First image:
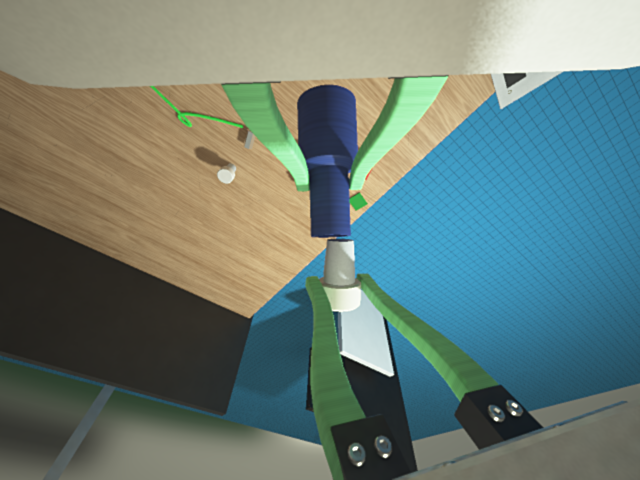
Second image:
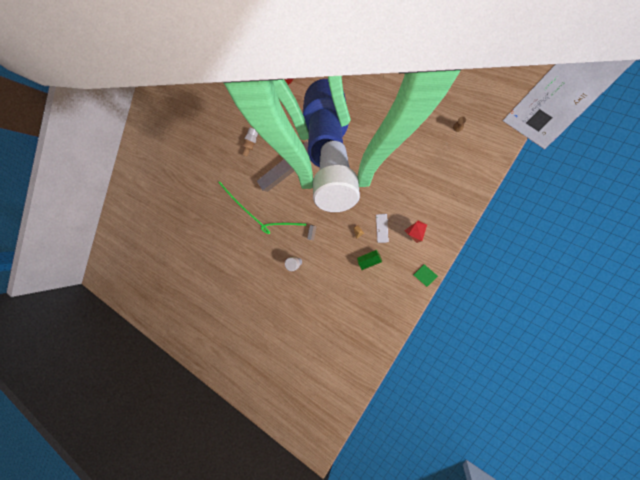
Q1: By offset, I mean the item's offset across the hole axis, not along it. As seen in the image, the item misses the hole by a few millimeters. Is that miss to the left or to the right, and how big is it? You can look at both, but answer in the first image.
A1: To the right, 5.6 mm

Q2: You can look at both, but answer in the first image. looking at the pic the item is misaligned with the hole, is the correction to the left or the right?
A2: to the left

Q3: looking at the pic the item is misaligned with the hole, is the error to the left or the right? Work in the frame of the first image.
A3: to the right

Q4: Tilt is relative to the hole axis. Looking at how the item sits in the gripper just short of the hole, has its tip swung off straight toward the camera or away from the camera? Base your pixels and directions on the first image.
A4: Its tip has swung 10.8° toward the camera.

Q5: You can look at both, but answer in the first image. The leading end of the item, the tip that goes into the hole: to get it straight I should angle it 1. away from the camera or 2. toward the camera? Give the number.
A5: 1

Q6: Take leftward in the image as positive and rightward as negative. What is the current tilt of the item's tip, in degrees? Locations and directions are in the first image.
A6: -3.5°

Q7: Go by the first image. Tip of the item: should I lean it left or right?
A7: Left.
